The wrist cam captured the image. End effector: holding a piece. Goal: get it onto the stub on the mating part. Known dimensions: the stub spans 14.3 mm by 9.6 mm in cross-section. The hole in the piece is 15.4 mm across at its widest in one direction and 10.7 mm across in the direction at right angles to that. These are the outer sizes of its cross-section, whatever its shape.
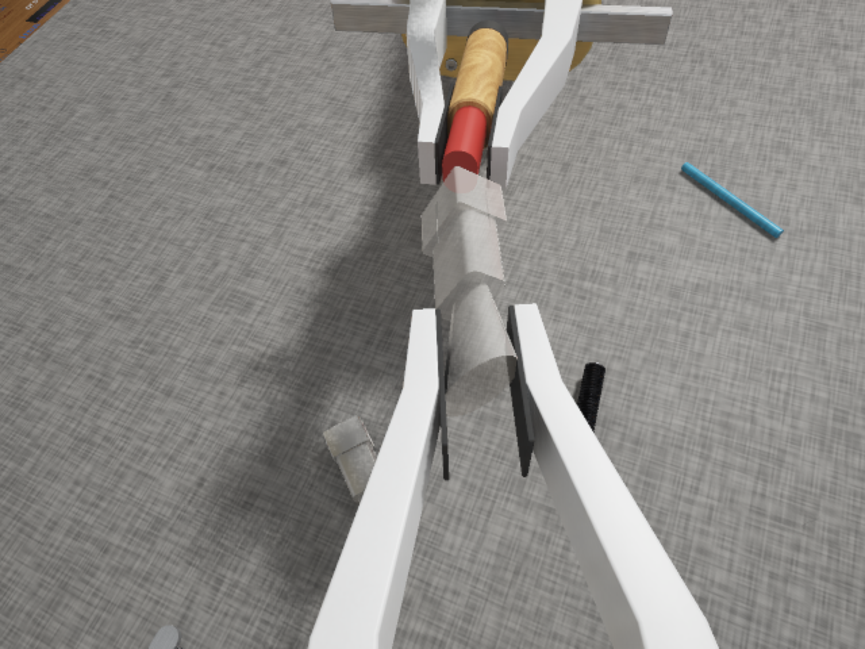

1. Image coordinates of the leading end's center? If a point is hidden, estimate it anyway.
[460, 201]
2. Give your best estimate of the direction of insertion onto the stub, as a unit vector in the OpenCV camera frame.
[0.17, -0.78, 0.60]
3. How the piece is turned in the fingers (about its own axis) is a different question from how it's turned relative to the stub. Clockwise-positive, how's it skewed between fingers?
+31°
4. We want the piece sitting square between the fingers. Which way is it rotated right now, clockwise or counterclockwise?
Right now it's rotated clockwise, by 31°.
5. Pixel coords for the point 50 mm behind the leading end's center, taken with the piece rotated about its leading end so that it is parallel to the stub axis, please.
[427, 357]
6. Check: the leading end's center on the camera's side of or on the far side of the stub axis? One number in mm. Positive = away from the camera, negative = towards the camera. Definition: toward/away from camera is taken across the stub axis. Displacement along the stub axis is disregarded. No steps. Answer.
-0.4
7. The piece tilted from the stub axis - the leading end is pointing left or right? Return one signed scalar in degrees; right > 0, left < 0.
-11
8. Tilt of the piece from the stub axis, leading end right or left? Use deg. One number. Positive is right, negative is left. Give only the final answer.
-11
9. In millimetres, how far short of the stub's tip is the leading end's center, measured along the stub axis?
11.7 mm
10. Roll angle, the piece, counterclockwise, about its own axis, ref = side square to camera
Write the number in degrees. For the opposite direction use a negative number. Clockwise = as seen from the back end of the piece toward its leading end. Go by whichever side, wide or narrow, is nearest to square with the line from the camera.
-35
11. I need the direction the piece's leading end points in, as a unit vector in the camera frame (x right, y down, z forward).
[-0.03, -0.78, 0.63]
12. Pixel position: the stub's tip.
[459, 172]
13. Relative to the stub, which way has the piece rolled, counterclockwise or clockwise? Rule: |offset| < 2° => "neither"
Clockwise
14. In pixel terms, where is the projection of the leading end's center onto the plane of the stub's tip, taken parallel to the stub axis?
[466, 172]
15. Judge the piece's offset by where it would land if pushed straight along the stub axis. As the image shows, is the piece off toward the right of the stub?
Yes
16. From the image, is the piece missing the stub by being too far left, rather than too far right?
No
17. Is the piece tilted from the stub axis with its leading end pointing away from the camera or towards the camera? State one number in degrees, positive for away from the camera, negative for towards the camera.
3
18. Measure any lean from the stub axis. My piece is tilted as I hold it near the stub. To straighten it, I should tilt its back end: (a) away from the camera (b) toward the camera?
a
